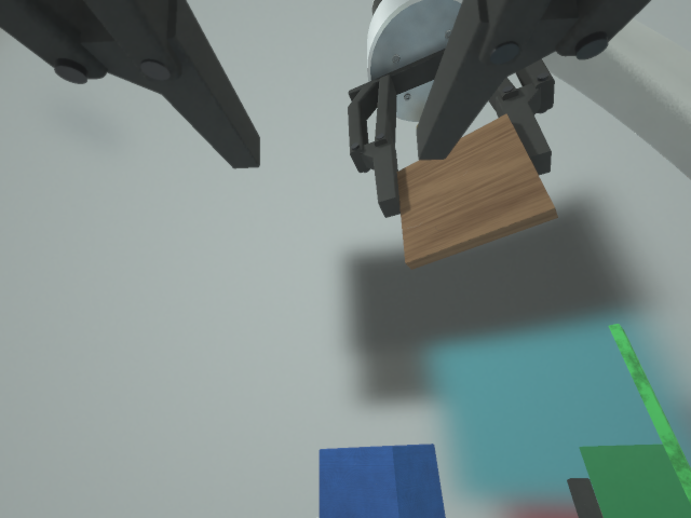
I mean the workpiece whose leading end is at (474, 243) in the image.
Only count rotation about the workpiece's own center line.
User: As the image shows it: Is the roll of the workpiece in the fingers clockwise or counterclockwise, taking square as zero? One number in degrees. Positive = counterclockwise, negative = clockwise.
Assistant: 12

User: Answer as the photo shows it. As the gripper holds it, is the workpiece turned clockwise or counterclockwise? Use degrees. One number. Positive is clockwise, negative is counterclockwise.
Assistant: -12
